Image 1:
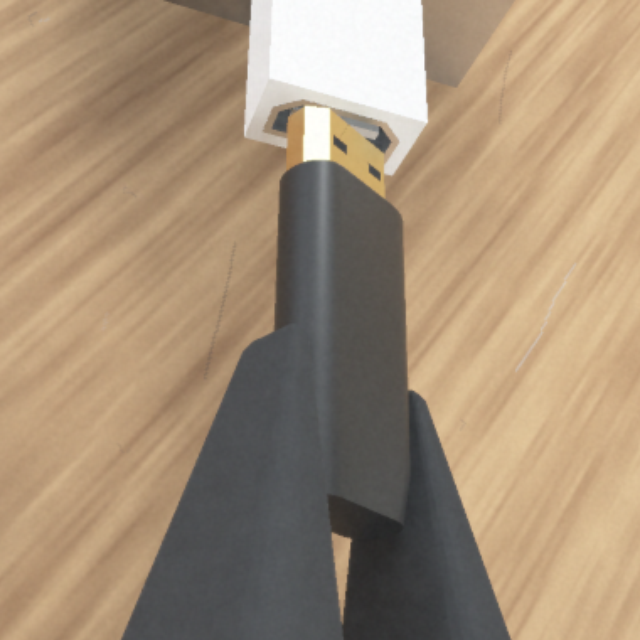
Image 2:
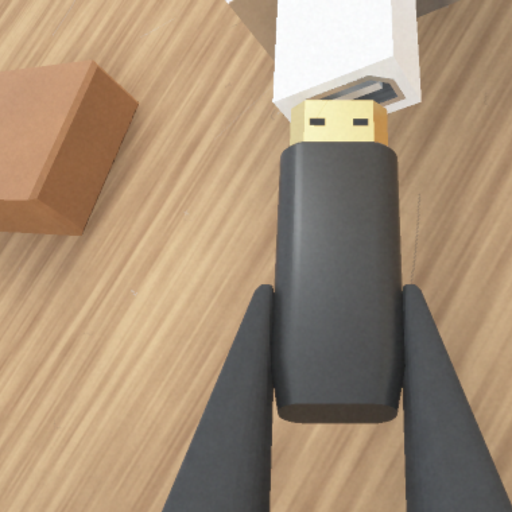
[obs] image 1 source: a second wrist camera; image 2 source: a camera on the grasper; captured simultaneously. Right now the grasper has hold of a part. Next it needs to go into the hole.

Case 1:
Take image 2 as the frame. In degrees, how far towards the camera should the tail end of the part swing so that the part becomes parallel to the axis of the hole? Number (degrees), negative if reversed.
0
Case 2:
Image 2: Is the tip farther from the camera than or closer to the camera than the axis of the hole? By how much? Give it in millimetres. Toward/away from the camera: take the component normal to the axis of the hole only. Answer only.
2.3 mm closer
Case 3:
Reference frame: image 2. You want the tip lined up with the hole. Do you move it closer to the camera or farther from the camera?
farther
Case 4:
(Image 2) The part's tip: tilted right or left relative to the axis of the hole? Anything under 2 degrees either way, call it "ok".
ok
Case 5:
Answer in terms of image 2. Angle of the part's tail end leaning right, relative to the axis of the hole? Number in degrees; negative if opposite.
0
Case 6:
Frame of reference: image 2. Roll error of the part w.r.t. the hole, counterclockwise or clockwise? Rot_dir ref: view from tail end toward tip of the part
clockwise
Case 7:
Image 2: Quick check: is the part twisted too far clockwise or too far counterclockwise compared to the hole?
clockwise
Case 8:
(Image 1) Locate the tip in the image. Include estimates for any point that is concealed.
x=342, y=138
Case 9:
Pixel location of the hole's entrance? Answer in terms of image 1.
x=334, y=129
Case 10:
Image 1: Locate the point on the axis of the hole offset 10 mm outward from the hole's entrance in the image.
x=334, y=195
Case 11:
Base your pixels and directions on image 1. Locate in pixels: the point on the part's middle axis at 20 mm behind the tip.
x=342, y=280
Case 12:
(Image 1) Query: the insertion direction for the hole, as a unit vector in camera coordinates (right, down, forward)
[0.00, -0.90, 0.44]
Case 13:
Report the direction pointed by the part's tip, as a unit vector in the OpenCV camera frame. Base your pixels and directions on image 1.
[0.00, -0.90, 0.44]
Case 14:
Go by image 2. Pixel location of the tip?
x=339, y=109
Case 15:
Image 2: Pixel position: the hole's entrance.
x=347, y=101
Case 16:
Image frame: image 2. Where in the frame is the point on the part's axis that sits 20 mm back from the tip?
x=338, y=223
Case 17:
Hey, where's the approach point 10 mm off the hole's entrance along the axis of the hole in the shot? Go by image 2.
x=347, y=154
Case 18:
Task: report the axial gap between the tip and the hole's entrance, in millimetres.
3.6
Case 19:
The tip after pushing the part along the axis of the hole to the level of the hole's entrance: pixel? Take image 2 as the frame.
x=339, y=90
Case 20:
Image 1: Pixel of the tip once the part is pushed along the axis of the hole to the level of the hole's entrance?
x=342, y=115
